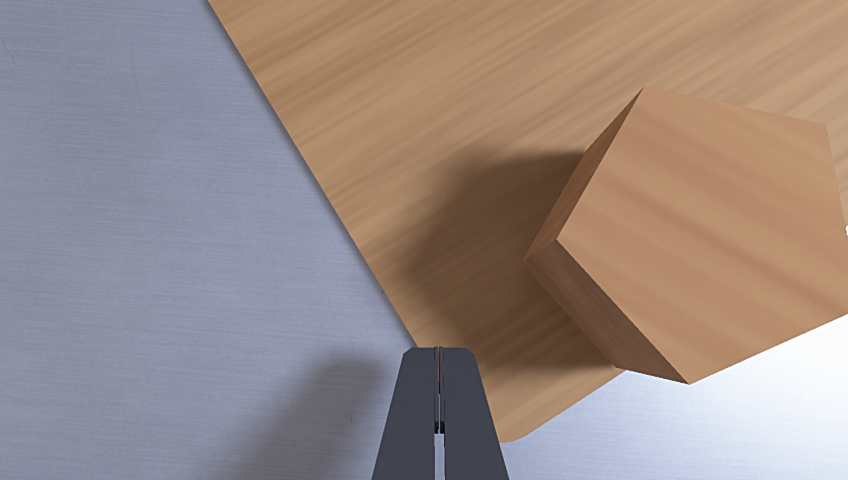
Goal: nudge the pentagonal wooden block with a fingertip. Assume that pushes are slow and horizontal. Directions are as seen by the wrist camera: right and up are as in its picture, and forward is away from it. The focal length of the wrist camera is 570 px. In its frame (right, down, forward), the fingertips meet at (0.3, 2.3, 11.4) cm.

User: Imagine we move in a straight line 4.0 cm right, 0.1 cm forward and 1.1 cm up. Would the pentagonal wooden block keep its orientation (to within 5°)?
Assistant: No

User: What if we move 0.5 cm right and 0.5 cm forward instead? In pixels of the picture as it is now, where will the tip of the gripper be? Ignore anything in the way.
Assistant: (462, 348)
